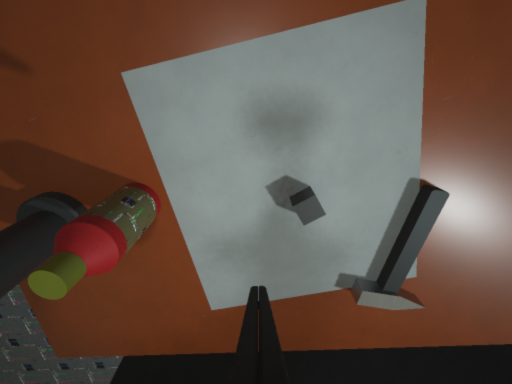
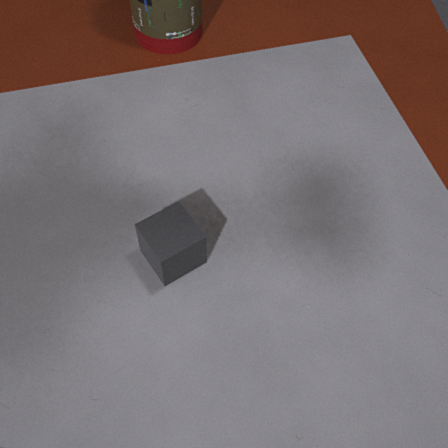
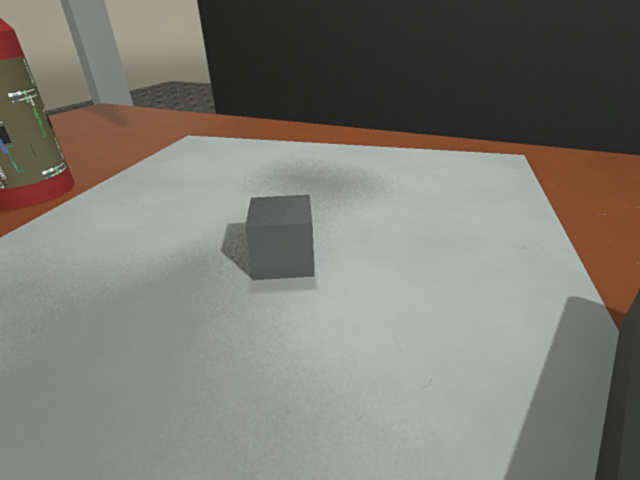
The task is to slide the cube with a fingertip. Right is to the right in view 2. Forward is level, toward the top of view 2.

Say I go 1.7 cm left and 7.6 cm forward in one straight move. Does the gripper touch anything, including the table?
No.
